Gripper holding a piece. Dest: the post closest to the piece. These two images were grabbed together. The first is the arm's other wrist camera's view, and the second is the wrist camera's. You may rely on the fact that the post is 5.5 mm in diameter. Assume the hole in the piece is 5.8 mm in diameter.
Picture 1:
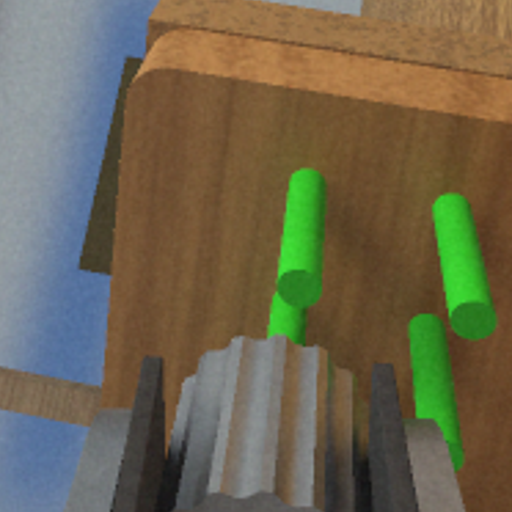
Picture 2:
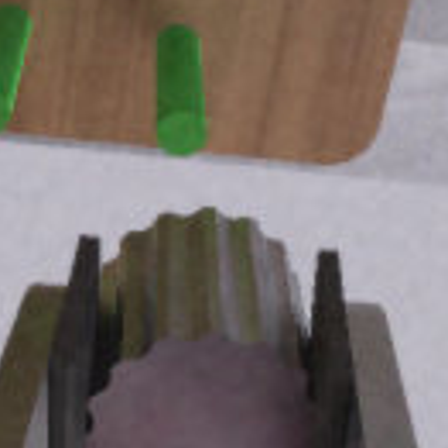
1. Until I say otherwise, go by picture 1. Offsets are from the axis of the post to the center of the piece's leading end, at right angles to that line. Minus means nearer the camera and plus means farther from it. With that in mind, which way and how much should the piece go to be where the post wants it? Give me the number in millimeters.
+3.4 mm
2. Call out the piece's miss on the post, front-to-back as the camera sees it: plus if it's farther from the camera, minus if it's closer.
-3.4 mm
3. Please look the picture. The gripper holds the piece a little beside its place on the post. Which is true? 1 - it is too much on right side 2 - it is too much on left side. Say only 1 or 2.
2
